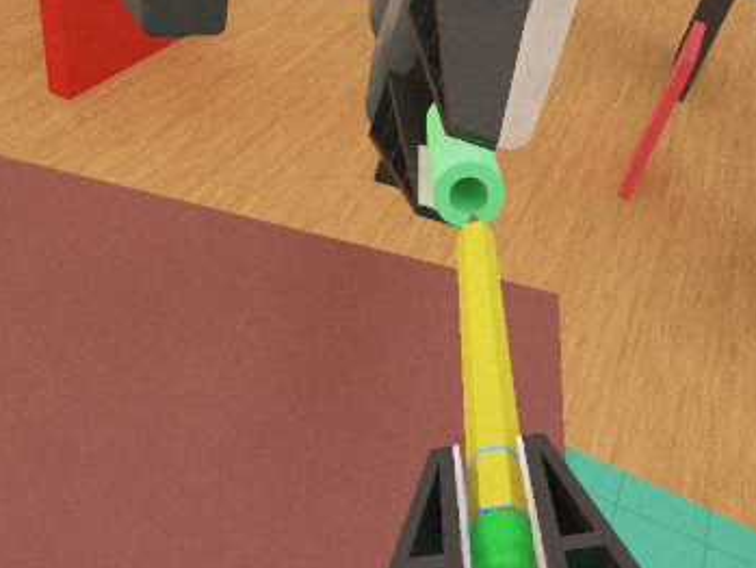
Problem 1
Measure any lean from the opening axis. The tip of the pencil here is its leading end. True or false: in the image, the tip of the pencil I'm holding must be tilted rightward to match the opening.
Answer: False
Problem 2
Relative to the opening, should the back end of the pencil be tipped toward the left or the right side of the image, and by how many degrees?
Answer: Toward the right side, 2 degrees
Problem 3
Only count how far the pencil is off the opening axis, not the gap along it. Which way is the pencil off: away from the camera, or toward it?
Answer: toward
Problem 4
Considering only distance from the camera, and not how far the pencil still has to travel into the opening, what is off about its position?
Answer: It is too close to the camera
